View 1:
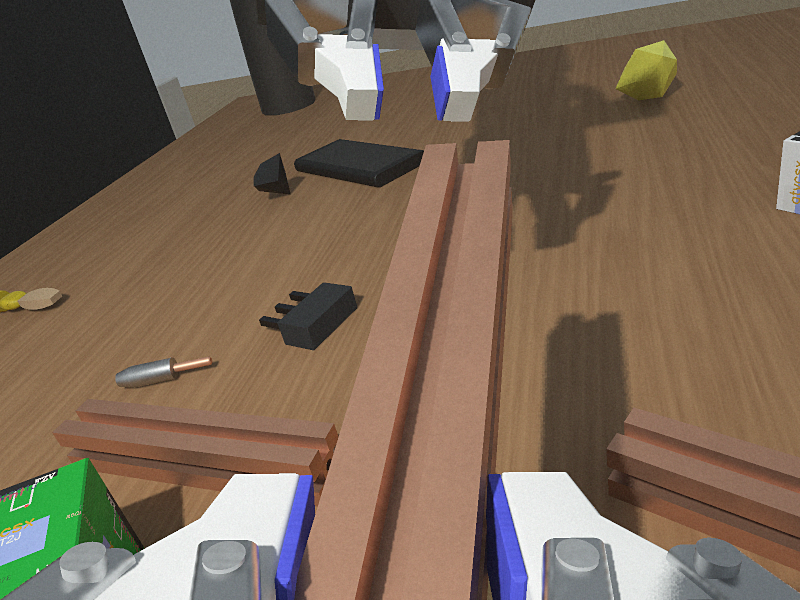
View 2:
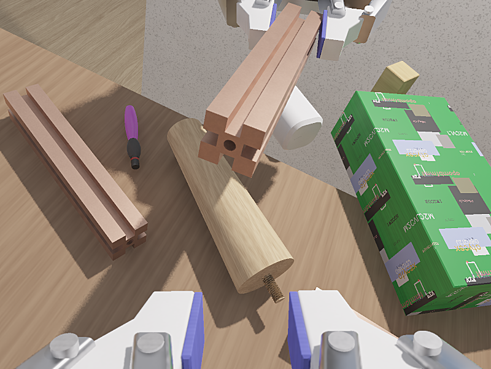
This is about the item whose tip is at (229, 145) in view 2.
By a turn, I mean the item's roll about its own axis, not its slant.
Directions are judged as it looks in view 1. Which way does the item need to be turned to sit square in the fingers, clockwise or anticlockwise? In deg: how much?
8 degrees clockwise
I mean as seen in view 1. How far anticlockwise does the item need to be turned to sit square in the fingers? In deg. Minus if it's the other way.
-8
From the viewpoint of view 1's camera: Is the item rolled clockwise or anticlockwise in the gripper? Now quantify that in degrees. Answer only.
8 degrees anticlockwise
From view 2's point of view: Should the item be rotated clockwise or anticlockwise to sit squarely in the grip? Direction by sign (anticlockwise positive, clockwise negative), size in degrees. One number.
8
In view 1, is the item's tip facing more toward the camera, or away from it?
away
